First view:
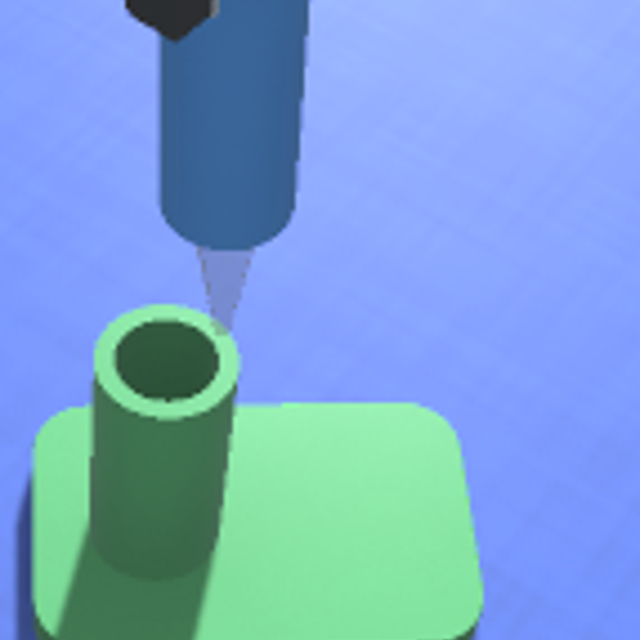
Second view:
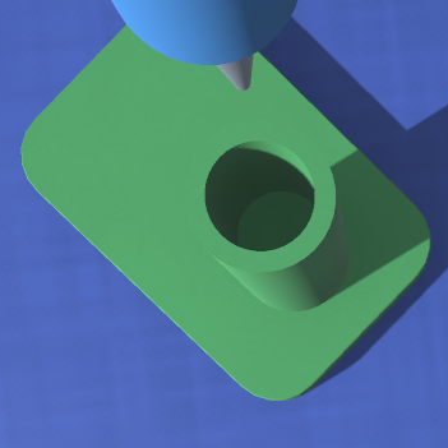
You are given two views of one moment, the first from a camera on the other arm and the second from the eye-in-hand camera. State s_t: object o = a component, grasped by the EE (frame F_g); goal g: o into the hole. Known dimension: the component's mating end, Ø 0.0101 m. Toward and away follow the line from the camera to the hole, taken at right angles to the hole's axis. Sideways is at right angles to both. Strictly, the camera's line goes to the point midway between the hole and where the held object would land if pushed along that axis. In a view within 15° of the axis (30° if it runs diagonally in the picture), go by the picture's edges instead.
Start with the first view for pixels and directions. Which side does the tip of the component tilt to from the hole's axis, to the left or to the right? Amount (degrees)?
Right, 2.2°

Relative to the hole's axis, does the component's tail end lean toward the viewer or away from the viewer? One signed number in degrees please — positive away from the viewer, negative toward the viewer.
-1.4

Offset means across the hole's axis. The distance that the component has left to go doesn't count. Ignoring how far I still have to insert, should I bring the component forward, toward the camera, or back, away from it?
I should bring it back.

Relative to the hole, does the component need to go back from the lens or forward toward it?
Back from the lens, 6.4 mm.

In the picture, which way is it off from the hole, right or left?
right
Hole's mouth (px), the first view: (166, 360)
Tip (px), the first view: (221, 331)
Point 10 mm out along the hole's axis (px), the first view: (169, 316)
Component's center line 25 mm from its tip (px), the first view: (226, 211)
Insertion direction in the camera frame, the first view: [0.00, 0.70, 0.72]
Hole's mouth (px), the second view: (259, 196)
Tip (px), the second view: (242, 82)
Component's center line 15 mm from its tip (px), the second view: (224, 27)
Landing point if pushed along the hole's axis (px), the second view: (260, 126)
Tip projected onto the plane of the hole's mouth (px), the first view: (214, 398)
